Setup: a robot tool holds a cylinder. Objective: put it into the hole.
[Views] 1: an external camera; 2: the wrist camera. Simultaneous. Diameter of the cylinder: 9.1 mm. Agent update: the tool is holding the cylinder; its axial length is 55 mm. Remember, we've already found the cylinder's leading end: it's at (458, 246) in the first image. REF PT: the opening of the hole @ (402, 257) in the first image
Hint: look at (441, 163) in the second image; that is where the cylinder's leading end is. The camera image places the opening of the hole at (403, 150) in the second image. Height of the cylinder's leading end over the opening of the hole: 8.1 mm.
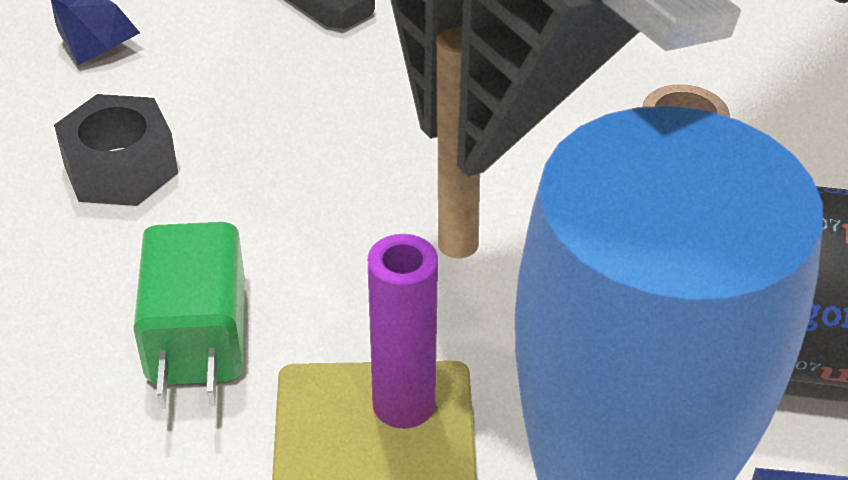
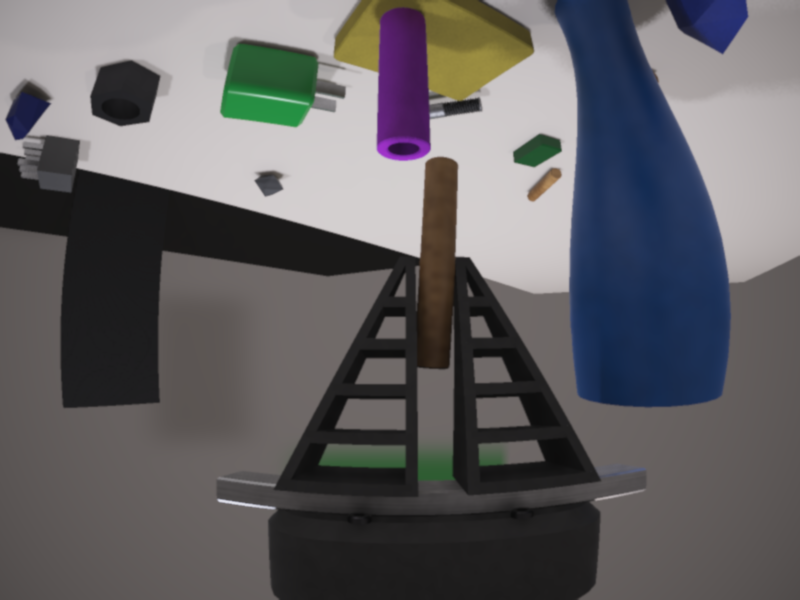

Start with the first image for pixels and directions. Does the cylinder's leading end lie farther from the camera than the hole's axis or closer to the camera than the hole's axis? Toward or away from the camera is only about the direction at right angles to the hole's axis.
closer
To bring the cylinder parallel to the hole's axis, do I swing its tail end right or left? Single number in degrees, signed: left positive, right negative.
-1
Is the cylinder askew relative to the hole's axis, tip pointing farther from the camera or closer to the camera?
closer
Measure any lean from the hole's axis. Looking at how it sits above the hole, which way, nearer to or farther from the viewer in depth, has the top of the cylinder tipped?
Away from the viewer
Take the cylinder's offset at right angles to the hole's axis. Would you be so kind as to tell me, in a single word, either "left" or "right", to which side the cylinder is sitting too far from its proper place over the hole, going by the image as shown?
right
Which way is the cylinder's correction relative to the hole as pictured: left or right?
Left
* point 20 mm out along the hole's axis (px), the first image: (402, 193)
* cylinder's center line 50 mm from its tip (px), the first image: (459, 57)
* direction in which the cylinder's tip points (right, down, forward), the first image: [0.01, 0.75, 0.66]
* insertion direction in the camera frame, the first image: [0.00, 0.70, 0.71]
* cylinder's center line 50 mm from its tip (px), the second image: (432, 349)
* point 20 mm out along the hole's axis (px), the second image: (403, 213)
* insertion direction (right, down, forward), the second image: [0.00, -1.00, 0.08]
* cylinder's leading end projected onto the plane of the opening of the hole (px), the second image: (440, 137)
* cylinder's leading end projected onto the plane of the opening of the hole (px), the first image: (457, 271)
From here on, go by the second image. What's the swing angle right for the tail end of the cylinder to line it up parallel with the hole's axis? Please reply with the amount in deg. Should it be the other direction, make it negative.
4
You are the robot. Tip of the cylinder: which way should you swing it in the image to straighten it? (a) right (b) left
b
